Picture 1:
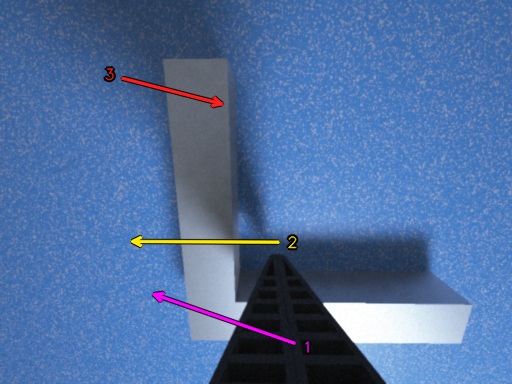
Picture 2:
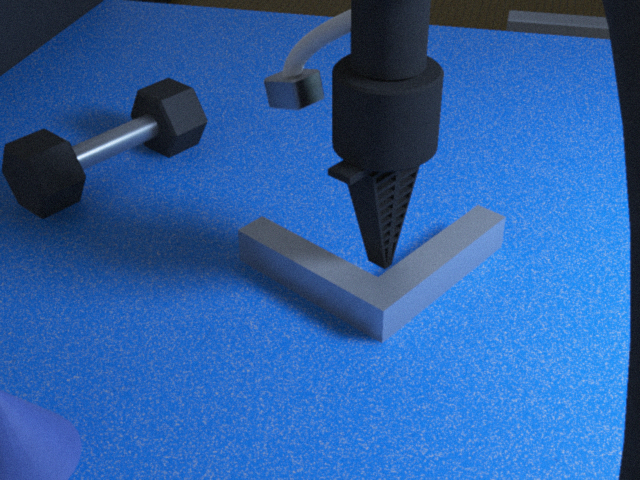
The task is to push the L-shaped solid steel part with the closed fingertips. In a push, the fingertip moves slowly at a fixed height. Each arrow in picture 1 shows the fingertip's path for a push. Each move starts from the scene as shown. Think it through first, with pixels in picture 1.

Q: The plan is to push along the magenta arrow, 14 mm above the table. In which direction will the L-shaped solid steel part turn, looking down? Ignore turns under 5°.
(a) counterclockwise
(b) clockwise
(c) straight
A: Center of mass: (275, 258)
Path: (294, 343) to (154, 294)
Looking along the push, its line passes 57 mm left of the center of mass.
Pushing on the left turns it clockwise.
Answer: b

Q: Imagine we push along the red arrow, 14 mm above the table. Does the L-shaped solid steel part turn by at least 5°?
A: Center of mass: (275, 258)
Path: (122, 78) to (221, 103)
Looking along the push, its line passes 79 mm left of the center of mass.
Pushing on the left turns it clockwise.
Answer: Yes
